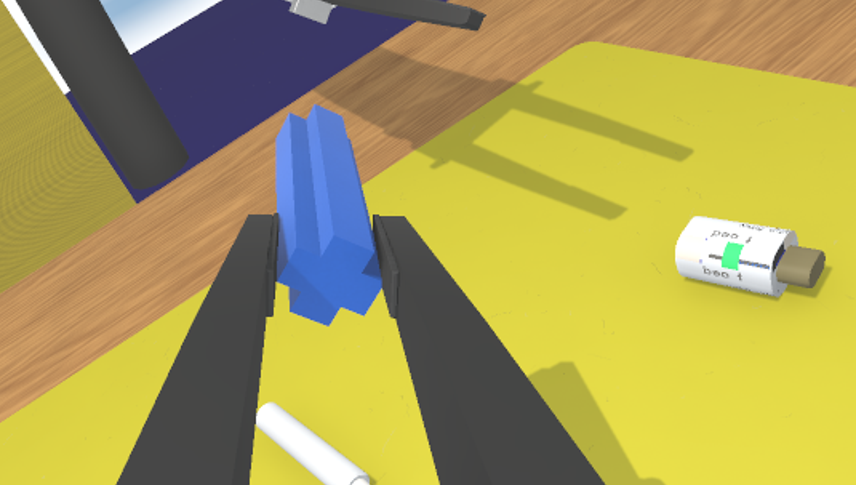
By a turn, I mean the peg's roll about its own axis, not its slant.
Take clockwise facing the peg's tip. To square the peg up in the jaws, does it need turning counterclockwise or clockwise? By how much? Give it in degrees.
Clockwise, 25°
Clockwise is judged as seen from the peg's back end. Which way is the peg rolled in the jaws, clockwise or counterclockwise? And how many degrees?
Clockwise, 25°
